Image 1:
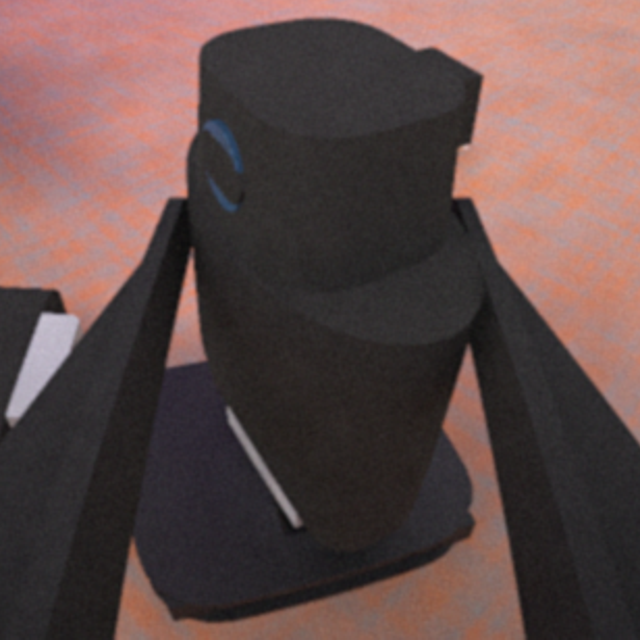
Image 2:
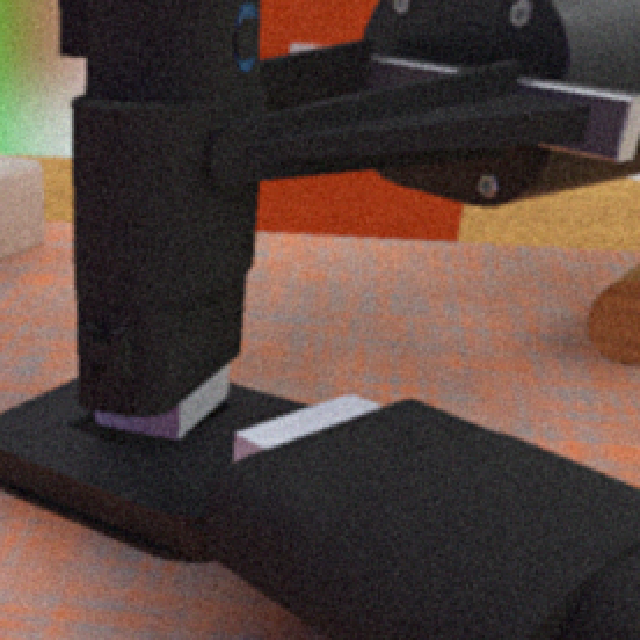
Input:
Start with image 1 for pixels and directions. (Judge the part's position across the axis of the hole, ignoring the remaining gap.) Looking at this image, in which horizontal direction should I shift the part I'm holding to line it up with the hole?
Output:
To the right.
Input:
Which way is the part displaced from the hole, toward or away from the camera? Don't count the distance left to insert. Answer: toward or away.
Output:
toward
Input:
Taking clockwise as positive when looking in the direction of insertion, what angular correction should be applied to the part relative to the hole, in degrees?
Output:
13°
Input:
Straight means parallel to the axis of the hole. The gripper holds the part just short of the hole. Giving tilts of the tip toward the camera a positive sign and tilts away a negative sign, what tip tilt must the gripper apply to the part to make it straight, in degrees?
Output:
+2°
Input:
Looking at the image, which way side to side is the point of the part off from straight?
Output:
Left
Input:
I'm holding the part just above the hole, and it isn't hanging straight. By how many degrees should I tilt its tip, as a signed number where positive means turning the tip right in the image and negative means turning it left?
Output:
2°
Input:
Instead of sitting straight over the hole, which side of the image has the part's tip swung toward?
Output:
Left
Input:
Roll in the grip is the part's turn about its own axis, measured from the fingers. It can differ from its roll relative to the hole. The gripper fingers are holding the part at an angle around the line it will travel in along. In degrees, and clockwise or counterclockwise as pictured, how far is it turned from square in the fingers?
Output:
31 degrees, counterclockwise
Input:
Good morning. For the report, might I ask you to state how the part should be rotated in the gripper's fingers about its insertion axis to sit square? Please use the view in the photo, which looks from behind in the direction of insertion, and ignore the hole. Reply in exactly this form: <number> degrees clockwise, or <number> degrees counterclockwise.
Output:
31 degrees clockwise
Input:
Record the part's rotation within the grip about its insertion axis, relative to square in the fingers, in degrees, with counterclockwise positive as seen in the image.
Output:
+31°
